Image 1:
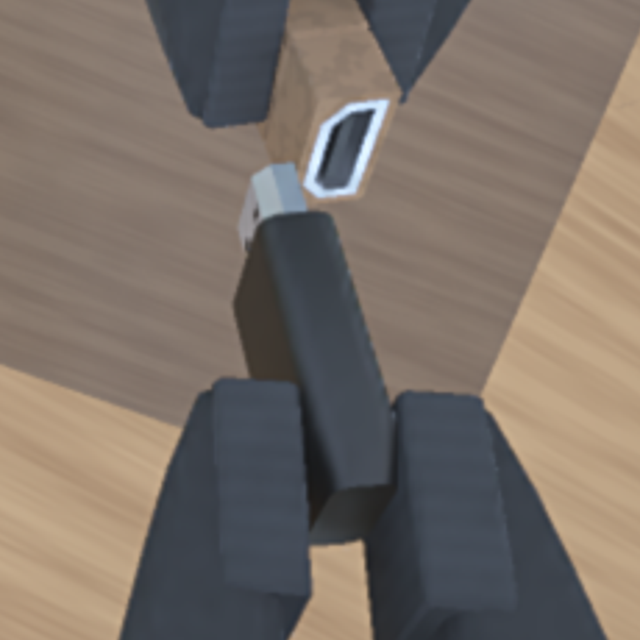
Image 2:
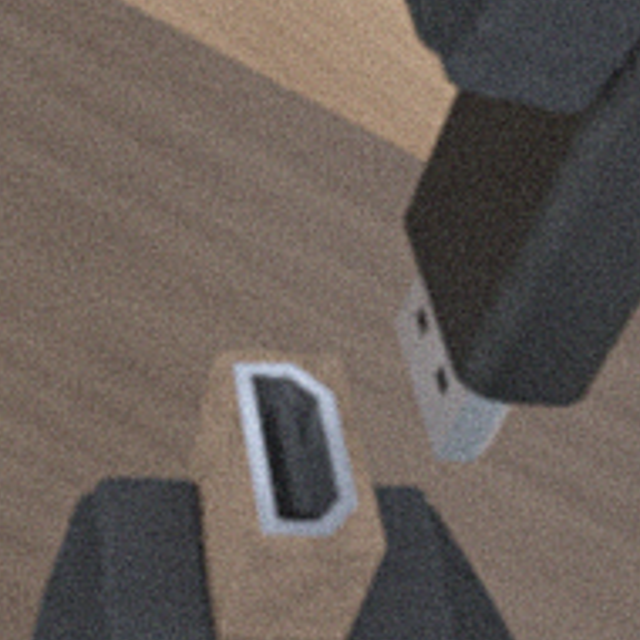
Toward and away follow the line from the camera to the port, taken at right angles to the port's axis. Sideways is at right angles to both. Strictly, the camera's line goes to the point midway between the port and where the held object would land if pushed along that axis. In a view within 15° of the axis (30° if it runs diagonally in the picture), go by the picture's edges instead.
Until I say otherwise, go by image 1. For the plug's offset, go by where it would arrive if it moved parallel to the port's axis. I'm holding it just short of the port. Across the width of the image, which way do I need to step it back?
To the right.

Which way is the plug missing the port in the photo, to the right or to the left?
It's missing it to the left.

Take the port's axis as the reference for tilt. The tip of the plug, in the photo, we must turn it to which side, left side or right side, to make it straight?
left

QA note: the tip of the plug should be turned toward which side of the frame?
Left

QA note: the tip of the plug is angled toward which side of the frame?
Right
